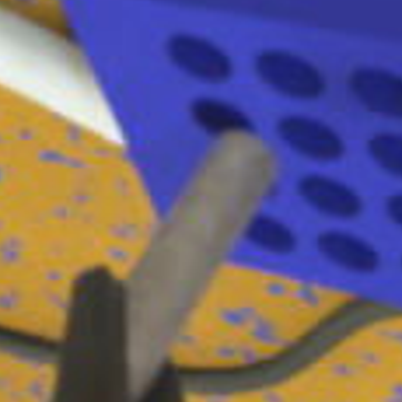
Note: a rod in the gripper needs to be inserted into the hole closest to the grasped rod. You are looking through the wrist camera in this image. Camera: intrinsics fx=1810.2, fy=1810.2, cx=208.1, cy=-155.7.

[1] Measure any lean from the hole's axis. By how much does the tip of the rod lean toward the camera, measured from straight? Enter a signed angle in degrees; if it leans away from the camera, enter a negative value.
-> -8°
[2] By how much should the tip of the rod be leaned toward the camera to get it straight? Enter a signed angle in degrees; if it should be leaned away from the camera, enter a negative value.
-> 8°
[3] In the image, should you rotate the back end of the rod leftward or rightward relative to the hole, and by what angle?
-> Rightward, 5°
